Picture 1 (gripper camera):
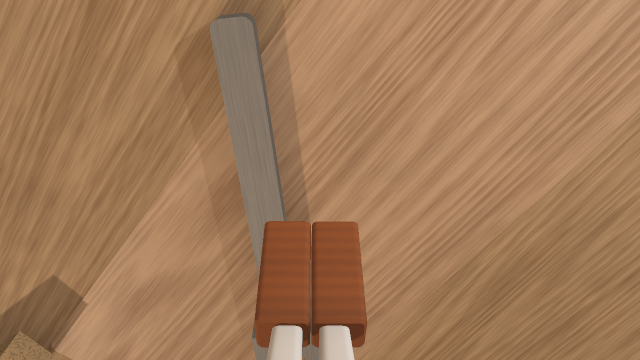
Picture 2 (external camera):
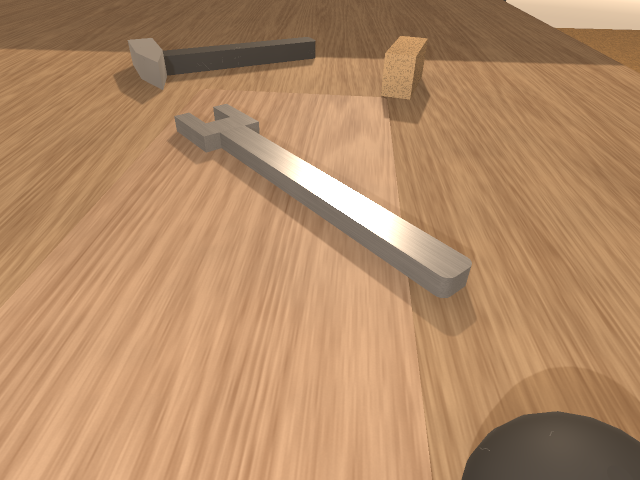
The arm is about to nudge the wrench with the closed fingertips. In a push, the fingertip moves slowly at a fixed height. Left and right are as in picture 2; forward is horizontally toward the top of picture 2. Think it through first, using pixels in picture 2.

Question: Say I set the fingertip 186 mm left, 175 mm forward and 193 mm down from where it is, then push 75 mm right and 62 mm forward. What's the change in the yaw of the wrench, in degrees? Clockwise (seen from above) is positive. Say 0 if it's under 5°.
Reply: Center of mass: (285, 170)
Path: (125, 142) to (230, 116)
Looking along the push, its line passes 118 mm left of the center of mass.
Pushing on the left turns it clockwise.
Answer: 18
